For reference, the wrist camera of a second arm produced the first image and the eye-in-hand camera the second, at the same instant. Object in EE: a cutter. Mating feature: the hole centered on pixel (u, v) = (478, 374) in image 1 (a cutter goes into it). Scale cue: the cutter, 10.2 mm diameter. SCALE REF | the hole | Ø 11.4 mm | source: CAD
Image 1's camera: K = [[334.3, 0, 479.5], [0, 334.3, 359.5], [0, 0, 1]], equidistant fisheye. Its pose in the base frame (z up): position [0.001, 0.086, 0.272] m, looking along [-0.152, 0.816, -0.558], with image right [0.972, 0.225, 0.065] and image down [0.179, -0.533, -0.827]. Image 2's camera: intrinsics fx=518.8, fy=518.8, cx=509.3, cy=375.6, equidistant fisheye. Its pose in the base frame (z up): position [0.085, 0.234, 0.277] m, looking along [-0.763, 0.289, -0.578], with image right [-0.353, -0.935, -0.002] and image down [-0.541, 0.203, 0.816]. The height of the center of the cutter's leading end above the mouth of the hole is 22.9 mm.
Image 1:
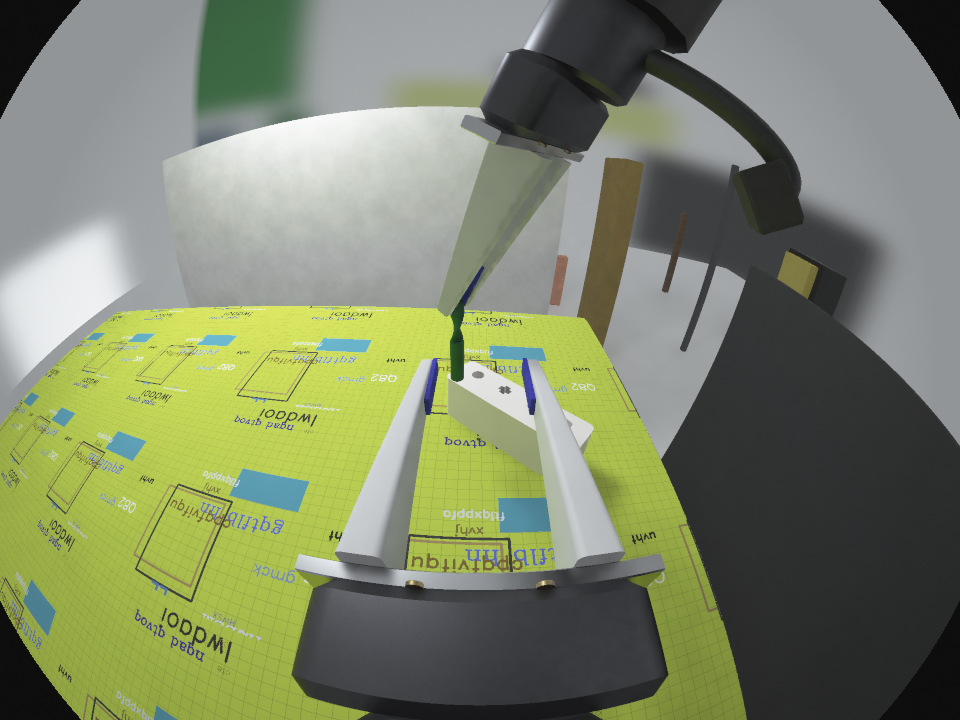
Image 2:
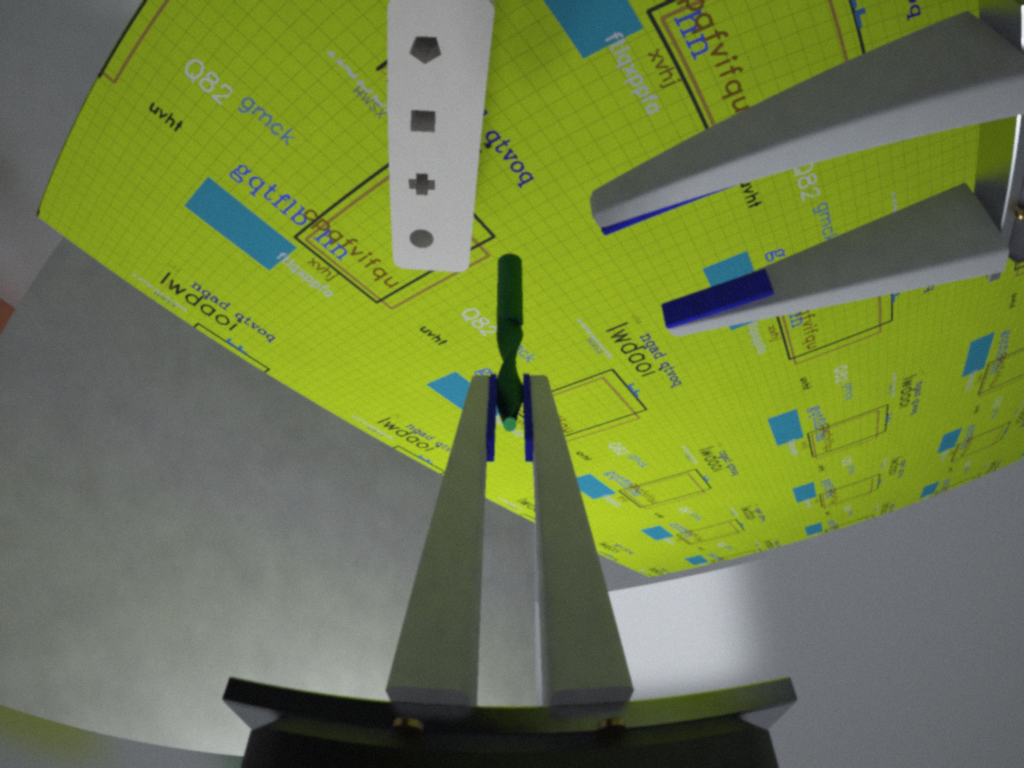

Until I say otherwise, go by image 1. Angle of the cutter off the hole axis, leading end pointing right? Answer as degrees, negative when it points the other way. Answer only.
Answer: 2.0

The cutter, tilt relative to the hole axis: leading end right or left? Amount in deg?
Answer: right, 2.0 degrees

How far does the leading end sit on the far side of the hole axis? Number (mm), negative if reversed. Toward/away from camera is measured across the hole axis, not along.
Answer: -38

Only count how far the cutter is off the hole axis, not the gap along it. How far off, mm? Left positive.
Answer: 17 mm

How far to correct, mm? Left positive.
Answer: -17 mm
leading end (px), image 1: [457, 378]
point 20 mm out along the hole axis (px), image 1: [479, 356]
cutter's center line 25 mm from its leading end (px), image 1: [457, 351]
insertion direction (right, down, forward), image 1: [-0.07, 0.83, 0.56]
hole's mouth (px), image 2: [421, 238]
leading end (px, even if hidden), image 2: [509, 260]
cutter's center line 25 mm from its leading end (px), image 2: [509, 305]
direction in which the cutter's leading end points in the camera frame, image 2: [0.00, -0.84, 0.54]
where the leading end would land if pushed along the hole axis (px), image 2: [509, 227]
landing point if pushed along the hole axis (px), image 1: [456, 400]
